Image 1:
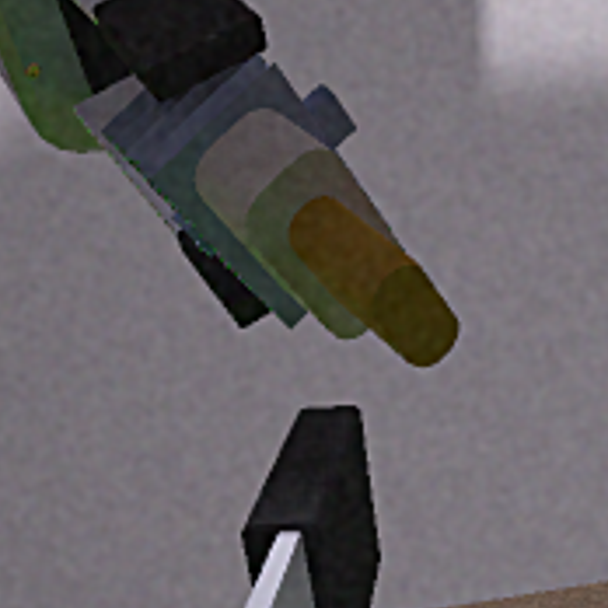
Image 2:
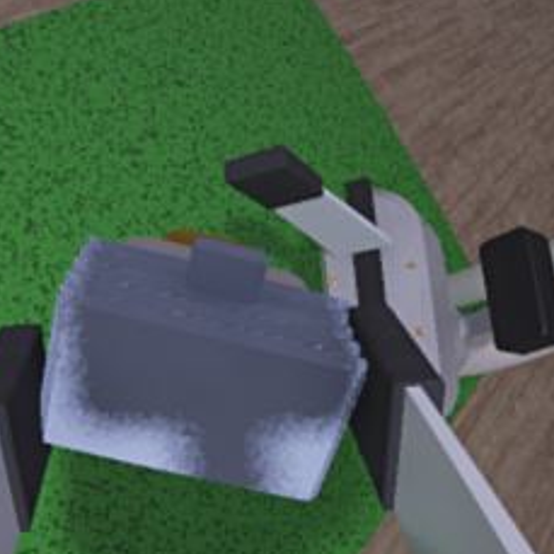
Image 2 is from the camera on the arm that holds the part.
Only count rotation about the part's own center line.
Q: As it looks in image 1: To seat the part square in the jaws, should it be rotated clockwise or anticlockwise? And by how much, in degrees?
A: clockwise, 16°
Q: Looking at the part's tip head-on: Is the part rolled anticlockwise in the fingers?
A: yes
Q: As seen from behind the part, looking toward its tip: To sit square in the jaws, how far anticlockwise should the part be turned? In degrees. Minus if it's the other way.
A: 16
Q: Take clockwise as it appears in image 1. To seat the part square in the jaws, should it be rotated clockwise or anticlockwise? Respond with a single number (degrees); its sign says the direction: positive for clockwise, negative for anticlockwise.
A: 16
